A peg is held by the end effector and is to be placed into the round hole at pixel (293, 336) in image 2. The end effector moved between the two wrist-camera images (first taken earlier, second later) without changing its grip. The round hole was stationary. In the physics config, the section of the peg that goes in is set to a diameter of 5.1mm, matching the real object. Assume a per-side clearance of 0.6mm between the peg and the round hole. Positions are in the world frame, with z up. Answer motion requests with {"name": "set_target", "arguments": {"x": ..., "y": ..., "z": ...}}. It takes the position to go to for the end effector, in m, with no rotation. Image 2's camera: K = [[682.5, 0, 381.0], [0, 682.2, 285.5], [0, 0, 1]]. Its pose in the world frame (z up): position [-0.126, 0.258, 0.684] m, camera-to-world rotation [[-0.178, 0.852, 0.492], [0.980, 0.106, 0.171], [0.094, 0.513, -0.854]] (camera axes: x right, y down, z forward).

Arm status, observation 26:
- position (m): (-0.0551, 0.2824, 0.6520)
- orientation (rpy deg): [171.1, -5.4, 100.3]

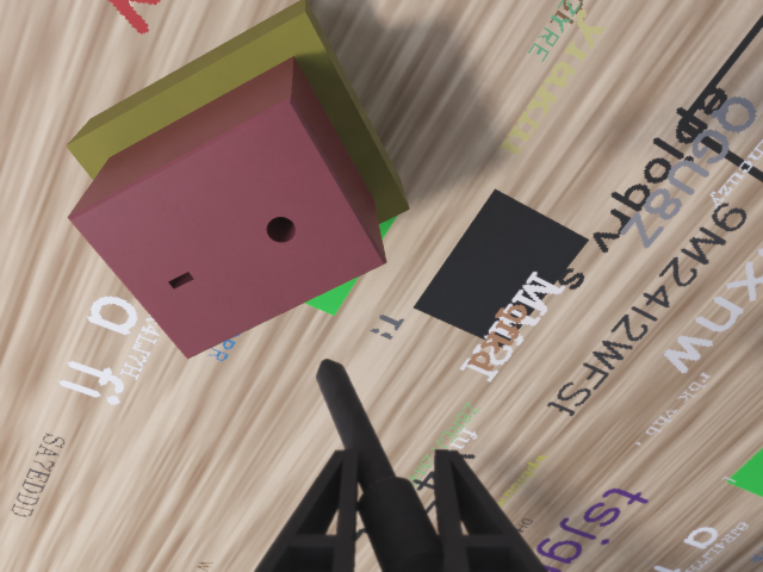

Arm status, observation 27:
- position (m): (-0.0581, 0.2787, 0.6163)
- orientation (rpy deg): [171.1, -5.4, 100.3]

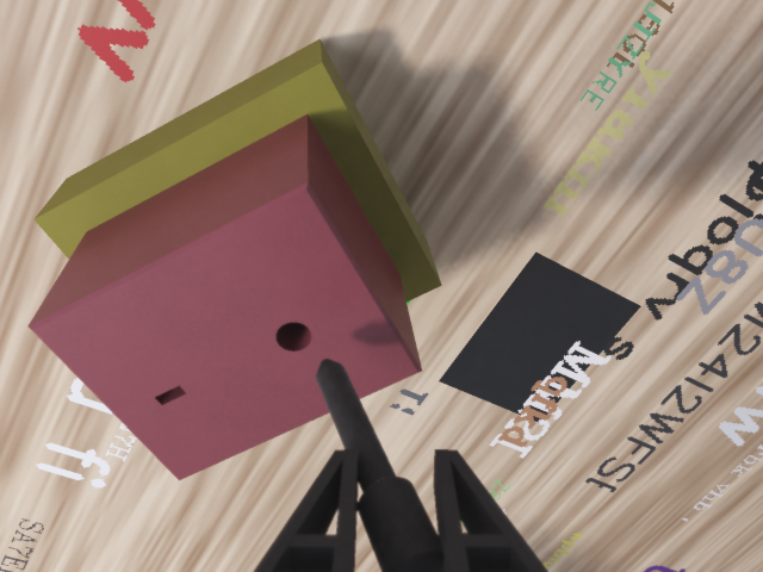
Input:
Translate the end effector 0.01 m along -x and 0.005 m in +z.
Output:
{"name": "set_target", "arguments": {"x": -0.0681, "y": 0.2787, "z": 0.6213}}
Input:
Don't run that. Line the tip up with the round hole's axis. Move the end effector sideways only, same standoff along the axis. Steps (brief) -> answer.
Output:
Now at (-0.0581, 0.2787, 0.6163)
Move by (0.0004, -0.0055, 0.0000)
x: -0.0581 + 0.0004 = -0.0577
y: 0.2787 - 0.0055 = 0.2732
z: 0.6163 + 0.0000 = 0.6163
Answer: {"name": "set_target", "arguments": {"x": -0.0577, "y": 0.2732, "z": 0.6163}}
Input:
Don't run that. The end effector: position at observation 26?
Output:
(-0.0551, 0.2824, 0.6520)
